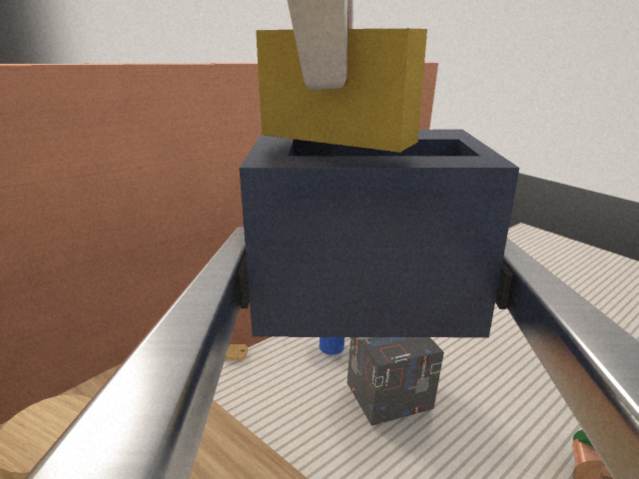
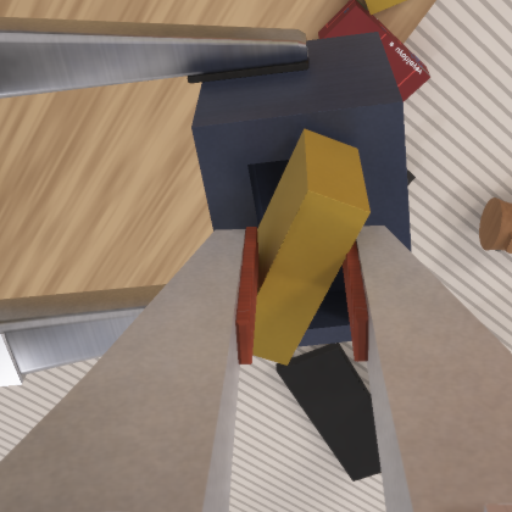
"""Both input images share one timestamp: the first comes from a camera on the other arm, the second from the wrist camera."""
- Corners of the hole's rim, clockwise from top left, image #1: (293, 139), (458, 138), (480, 156), (287, 156)
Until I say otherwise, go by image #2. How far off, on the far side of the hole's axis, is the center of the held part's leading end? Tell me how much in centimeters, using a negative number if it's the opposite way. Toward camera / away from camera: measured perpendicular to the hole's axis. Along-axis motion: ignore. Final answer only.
-0.98
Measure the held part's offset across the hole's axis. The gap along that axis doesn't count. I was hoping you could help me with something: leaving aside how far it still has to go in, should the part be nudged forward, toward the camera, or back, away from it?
back
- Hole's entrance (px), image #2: (306, 249)
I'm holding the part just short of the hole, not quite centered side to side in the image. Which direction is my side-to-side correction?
Rightward.
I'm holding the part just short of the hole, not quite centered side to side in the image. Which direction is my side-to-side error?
Leftward.
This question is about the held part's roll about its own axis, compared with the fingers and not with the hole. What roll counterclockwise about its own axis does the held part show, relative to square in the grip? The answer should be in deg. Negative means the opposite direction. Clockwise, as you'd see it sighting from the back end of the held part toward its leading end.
-24
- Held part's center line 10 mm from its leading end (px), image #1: (337, 92)
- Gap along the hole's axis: 0.22 cm
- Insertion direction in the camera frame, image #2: [-0.01, -0.51, 0.86]
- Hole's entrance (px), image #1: (379, 146)
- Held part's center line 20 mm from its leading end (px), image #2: (296, 275)
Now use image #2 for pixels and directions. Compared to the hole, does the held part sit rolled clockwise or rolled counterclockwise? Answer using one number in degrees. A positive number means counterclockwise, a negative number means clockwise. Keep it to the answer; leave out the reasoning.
-30
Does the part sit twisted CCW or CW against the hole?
It sits twisted 30° CW.
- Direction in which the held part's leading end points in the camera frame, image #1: [0.00, 0.92, 0.40]
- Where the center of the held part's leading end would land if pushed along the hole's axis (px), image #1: (336, 148)
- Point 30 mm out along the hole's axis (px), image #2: (311, 350)
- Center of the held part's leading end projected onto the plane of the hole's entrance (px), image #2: (294, 208)
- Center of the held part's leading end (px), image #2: (294, 213)
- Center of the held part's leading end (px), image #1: (336, 138)
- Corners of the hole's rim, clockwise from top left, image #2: (247, 164), (339, 153), (357, 324), (277, 332)
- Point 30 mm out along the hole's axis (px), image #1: (387, 1)
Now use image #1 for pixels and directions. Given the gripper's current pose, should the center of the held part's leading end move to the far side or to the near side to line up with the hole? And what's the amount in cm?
Far side, 0.19 cm
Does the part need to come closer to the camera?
No.
